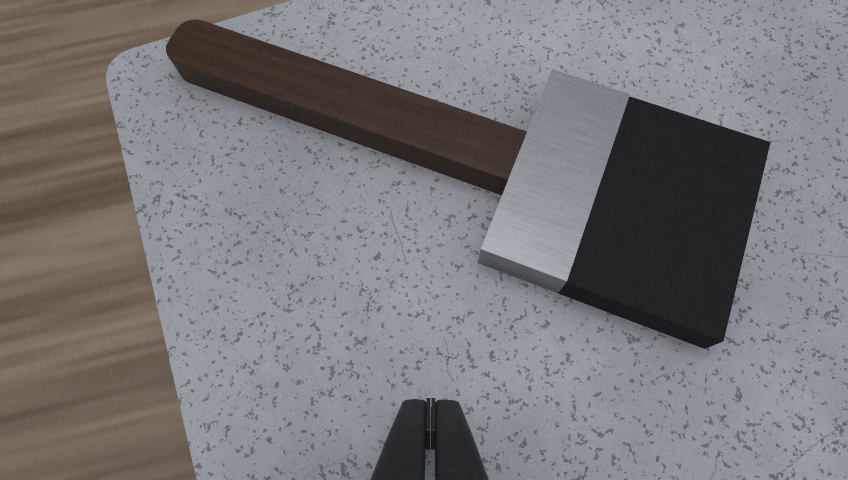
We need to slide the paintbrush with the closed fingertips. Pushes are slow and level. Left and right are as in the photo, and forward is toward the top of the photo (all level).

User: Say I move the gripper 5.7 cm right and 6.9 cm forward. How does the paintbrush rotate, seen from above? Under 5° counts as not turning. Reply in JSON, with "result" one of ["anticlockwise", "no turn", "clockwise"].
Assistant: {"result": "anticlockwise"}

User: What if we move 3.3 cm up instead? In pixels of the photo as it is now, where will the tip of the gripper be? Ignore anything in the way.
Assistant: (431, 394)

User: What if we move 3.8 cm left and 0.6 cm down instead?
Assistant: (297, 408)
